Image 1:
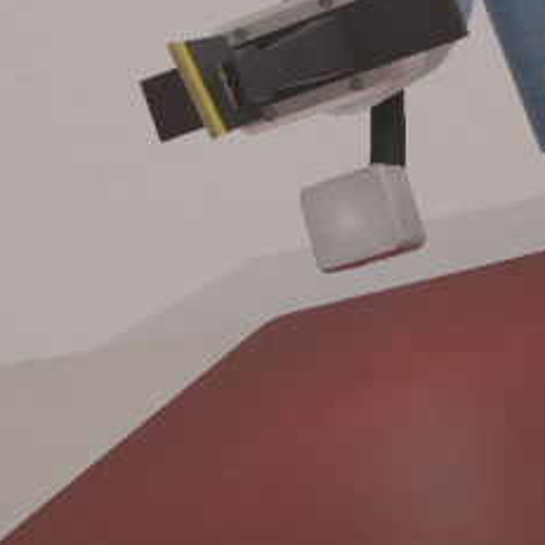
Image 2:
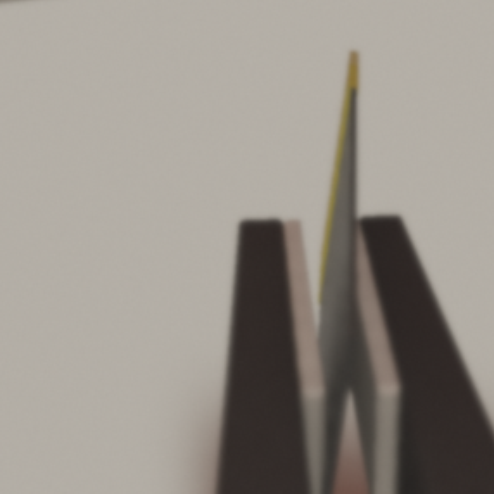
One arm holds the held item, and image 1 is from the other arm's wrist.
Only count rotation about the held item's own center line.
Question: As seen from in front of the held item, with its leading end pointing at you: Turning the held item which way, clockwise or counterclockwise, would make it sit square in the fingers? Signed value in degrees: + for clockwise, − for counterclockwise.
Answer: +7

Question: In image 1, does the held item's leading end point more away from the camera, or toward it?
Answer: toward

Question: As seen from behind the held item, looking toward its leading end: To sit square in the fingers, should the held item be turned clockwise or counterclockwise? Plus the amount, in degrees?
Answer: 7° counterclockwise

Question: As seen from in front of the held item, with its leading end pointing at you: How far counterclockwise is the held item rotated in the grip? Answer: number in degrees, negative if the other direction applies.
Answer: +7

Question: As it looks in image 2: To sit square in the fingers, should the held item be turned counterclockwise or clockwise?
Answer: counterclockwise
